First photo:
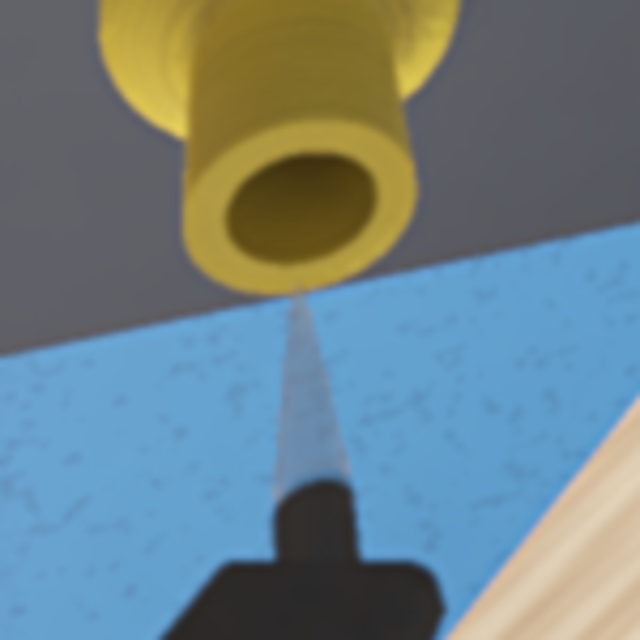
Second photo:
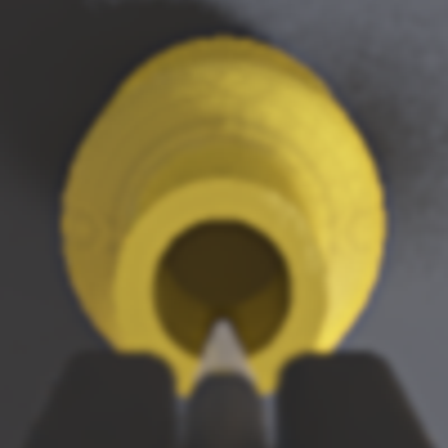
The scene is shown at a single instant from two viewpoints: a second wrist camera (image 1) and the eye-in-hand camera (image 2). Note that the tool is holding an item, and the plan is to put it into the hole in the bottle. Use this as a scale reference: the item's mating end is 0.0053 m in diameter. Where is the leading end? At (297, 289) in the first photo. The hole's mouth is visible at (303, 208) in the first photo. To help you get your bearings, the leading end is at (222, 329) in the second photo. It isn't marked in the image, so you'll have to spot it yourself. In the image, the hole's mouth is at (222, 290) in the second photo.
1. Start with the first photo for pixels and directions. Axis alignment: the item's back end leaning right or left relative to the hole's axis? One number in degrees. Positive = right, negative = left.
0

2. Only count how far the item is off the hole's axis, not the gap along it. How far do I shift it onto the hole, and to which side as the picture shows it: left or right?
0.9 mm to the right

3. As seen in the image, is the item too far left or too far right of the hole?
Too far left
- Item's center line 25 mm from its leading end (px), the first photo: (315, 522)
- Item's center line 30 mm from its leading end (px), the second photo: (224, 441)
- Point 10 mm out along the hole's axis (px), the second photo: (221, 316)
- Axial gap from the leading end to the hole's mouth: 10.3 mm
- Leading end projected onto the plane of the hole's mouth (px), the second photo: (222, 300)
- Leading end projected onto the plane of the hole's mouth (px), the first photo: (292, 212)
